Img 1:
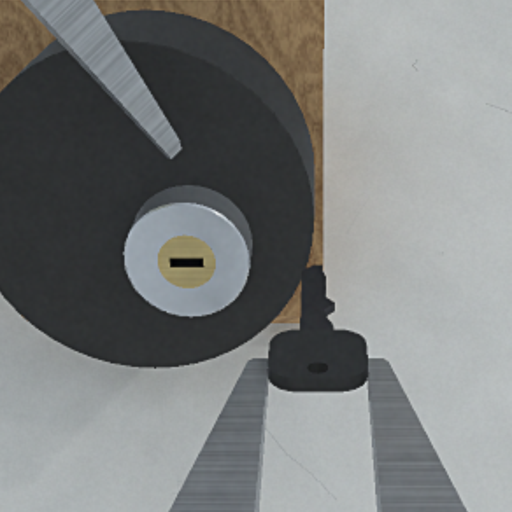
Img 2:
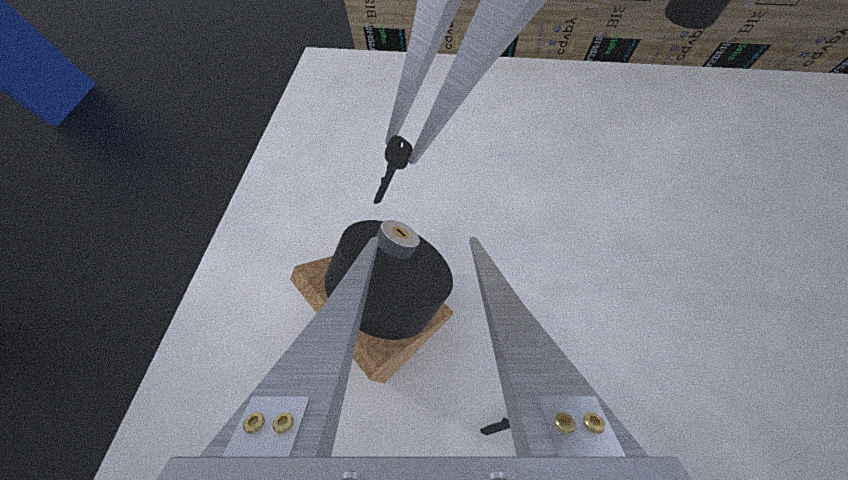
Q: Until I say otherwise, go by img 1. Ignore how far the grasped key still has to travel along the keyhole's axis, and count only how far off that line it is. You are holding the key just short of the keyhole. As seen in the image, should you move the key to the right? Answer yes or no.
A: No
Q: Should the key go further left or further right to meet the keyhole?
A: left
